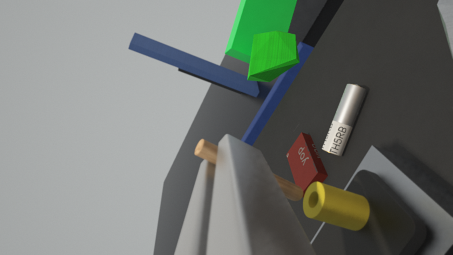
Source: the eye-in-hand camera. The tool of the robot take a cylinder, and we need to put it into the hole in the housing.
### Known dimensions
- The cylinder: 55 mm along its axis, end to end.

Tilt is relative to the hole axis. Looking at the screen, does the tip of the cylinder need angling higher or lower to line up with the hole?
Higher
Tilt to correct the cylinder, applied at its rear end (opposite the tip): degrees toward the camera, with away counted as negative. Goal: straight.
-6°
